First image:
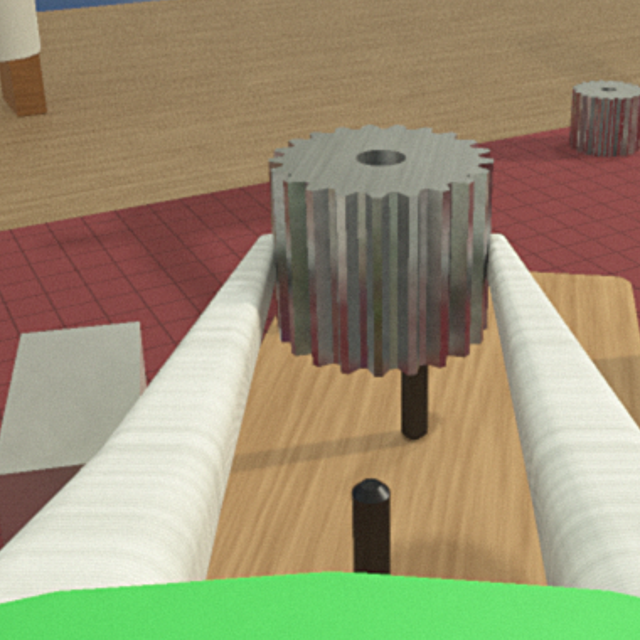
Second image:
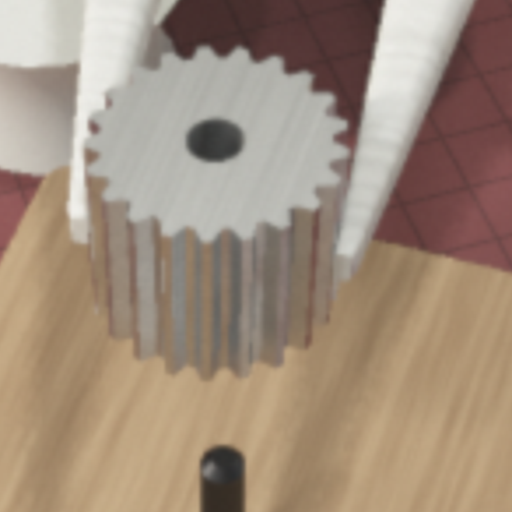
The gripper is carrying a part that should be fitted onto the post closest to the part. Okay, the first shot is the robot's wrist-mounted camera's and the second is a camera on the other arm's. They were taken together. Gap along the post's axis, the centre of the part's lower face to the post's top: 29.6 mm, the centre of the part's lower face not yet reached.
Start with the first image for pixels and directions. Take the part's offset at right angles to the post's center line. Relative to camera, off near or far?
Near

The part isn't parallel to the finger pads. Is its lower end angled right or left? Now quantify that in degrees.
0°

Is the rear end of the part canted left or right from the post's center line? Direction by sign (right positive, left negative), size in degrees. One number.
0
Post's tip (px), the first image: (370, 484)
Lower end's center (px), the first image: (382, 322)
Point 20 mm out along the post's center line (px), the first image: (369, 369)
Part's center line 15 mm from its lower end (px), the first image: (381, 221)
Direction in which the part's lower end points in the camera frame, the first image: [0.01, 0.92, 0.39]
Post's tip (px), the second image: (222, 457)
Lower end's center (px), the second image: (214, 282)
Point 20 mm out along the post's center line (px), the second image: (224, 361)
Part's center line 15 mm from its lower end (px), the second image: (214, 195)
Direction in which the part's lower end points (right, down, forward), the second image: [0.07, 0.61, 0.79]
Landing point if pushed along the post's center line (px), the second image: (213, 430)
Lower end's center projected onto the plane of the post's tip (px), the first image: (383, 500)
